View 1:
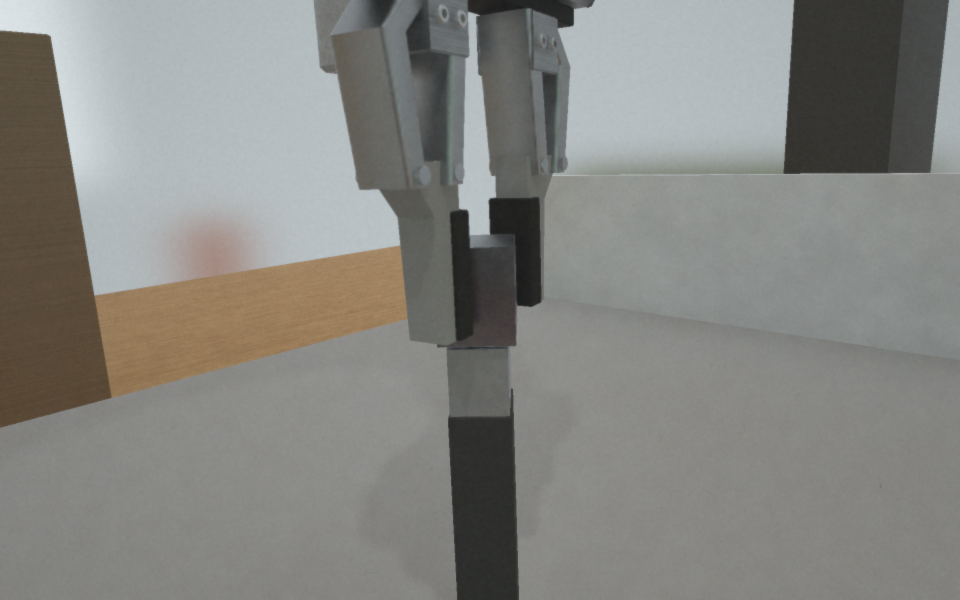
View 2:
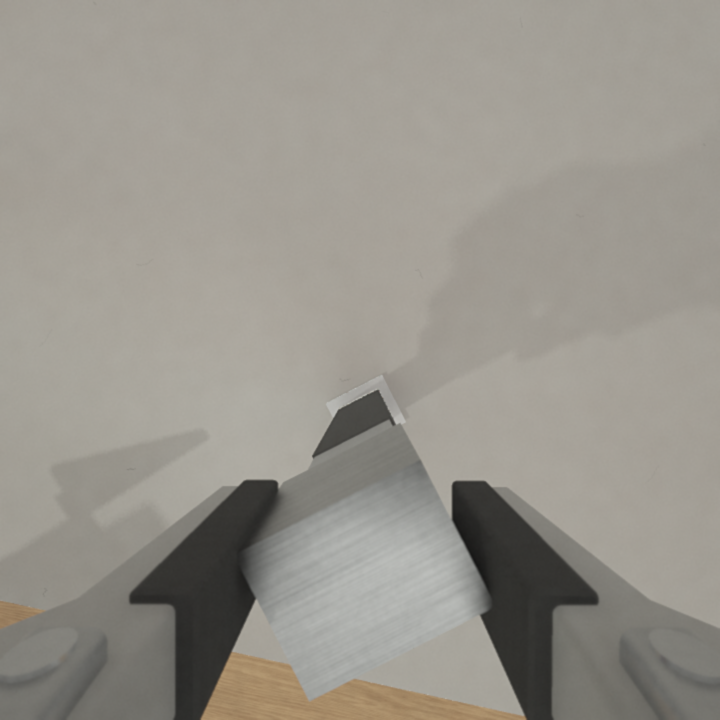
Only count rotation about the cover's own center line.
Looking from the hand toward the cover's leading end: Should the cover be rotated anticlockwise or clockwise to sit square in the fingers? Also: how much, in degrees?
27° clockwise
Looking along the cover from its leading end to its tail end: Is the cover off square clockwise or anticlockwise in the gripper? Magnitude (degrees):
27° clockwise
